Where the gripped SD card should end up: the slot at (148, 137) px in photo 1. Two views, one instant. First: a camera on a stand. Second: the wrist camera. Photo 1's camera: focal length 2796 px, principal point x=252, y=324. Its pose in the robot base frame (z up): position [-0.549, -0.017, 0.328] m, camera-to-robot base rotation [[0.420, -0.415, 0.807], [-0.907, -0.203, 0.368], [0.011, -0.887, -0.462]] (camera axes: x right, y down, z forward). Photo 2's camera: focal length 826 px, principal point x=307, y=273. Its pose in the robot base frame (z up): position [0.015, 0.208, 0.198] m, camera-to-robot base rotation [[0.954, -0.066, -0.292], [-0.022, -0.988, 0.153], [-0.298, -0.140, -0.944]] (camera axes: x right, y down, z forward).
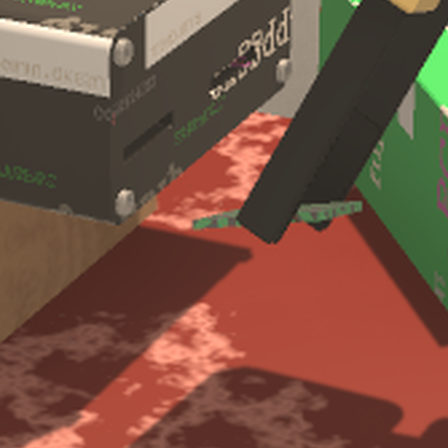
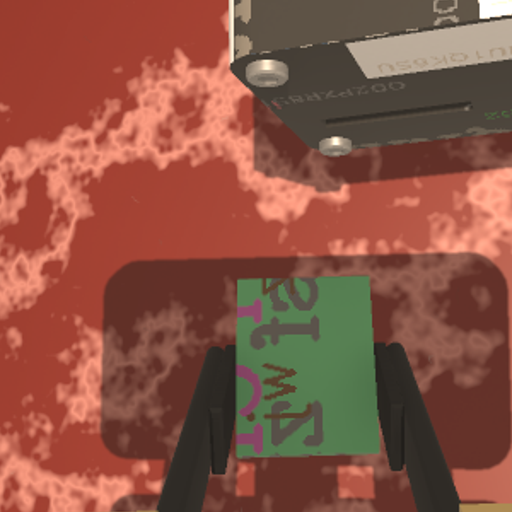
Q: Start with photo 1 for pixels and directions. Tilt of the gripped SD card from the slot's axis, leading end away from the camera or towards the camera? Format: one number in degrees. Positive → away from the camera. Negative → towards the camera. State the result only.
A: 2

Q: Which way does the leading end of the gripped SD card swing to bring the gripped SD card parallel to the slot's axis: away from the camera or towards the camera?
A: towards

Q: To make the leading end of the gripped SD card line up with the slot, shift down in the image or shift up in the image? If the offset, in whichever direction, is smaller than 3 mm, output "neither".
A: up

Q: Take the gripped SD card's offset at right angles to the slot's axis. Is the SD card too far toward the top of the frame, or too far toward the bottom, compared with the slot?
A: Too far toward the bottom

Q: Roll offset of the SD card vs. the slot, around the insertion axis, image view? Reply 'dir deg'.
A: cw 17

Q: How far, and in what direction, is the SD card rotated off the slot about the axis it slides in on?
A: 17 degrees clockwise

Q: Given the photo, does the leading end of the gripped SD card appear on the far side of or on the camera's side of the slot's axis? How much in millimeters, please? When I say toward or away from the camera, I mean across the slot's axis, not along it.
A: 14.1 mm to the camera's side

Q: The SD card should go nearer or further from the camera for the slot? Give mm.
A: Further, 14.1 mm.

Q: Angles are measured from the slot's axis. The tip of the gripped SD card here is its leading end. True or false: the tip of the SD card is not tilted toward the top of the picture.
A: True
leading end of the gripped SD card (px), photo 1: x=212, y=219
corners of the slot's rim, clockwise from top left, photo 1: x=122, y=149, x=172, y=109, x=172, y=125, x=123, y=165
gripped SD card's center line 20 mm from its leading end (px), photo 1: x=293, y=213
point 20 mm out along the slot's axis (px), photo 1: x=225, y=152
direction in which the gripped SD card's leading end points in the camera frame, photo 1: [-0.92, 0.05, 0.40]
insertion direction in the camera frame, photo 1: [-0.91, -0.20, 0.37]
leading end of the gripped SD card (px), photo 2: x=303, y=279
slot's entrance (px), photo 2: x=395, y=114
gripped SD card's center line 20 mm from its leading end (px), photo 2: x=306, y=385
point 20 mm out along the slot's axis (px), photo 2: x=400, y=228
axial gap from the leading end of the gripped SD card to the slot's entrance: 26.3 mm
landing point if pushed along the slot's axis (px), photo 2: x=300, y=140
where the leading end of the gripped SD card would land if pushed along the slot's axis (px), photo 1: x=110, y=198

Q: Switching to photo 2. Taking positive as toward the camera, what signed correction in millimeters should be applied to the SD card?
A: +12.1 mm

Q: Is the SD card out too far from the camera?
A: Yes
